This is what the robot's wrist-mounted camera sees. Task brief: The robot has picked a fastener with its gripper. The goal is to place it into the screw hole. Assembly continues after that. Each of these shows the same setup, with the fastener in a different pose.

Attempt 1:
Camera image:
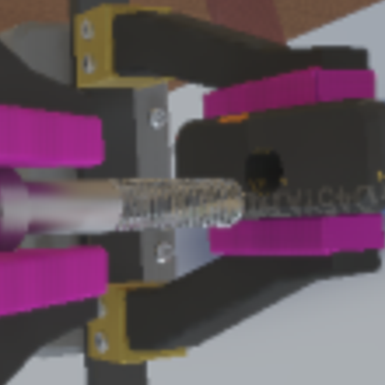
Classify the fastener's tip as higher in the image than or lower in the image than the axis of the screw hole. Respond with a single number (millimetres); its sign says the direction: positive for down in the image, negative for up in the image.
5.0
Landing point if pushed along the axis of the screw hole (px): [257, 200]

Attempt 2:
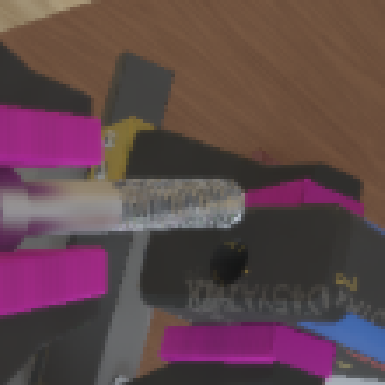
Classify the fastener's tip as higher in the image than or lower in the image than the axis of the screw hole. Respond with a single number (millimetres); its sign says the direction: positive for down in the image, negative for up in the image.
-9.0
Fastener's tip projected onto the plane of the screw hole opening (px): [245, 210]
